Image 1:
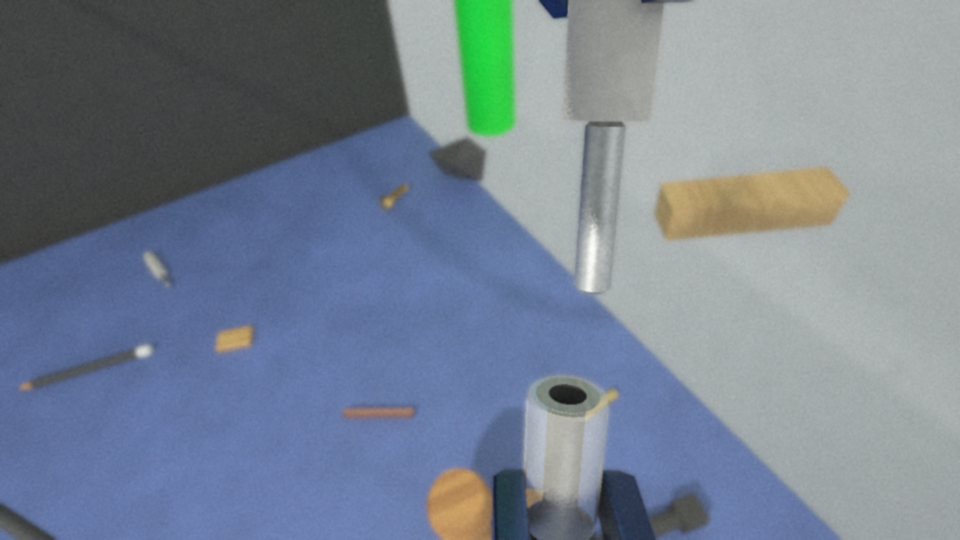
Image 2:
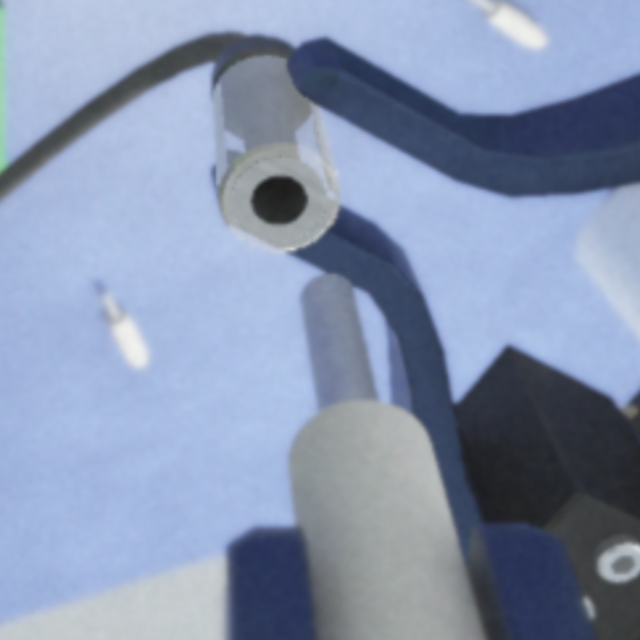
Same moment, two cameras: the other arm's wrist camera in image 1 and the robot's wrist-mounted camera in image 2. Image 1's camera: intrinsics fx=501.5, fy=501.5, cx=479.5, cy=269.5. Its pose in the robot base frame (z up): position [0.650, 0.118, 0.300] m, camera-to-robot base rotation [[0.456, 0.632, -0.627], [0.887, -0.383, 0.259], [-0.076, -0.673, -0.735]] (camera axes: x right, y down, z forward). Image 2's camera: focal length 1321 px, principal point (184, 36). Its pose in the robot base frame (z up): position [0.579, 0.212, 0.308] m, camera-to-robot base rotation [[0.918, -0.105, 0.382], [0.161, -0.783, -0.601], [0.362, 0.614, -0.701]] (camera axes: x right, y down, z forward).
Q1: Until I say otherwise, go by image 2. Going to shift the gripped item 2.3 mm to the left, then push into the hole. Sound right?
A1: Yes. It's already straight, so go ahead.
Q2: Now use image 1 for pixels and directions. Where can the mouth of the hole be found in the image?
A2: (567, 394)
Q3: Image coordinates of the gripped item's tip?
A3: (591, 290)
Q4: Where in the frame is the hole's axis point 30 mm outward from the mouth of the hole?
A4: (585, 143)
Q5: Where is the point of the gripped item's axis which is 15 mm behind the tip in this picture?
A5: (603, 150)
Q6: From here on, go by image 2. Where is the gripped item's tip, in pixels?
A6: (326, 293)
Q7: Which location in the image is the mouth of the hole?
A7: (279, 200)
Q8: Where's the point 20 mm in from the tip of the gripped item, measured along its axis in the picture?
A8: (363, 483)
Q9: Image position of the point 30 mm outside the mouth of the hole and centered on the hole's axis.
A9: (315, 437)
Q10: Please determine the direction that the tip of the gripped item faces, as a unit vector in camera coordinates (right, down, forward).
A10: [-0.01, -0.36, 0.93]
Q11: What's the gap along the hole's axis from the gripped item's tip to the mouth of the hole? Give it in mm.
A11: 14.4 mm
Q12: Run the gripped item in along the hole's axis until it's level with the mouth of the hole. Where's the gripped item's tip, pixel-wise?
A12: (307, 197)
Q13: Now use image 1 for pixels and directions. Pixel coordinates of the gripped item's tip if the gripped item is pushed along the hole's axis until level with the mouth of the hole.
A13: (582, 403)
